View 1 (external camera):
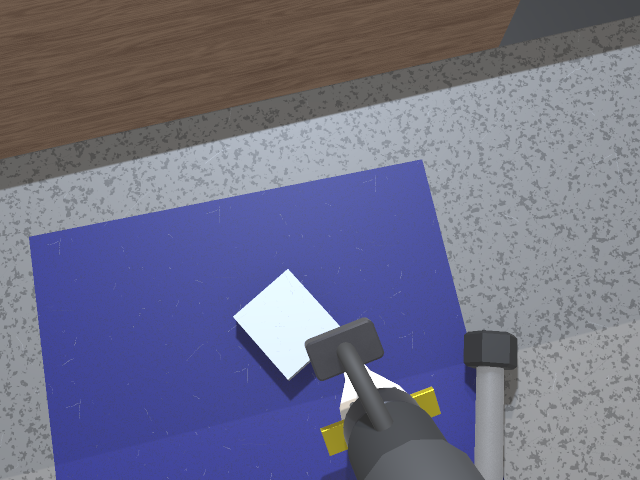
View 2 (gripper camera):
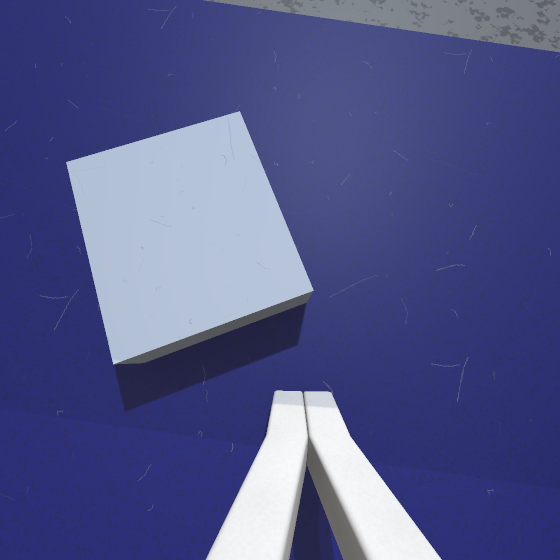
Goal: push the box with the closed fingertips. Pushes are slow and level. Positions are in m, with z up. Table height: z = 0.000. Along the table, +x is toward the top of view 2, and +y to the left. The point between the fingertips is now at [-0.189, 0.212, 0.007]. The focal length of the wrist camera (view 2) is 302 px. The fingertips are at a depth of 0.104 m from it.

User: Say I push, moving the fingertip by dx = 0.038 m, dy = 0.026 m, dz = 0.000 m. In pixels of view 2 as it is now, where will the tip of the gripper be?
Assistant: [232, 297]

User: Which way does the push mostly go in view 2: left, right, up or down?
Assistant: up

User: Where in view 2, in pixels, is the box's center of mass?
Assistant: [192, 235]

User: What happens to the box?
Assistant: It slides along with almost no turn.
